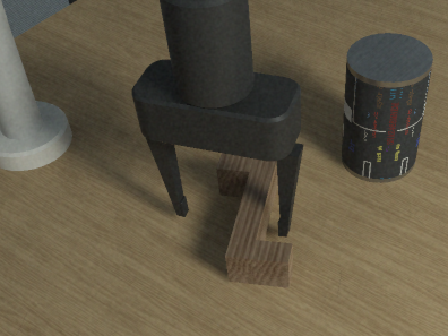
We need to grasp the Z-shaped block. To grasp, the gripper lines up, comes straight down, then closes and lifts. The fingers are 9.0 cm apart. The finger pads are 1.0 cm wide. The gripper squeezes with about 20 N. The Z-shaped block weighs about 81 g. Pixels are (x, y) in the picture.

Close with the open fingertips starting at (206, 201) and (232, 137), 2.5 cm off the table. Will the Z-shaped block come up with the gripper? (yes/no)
yes
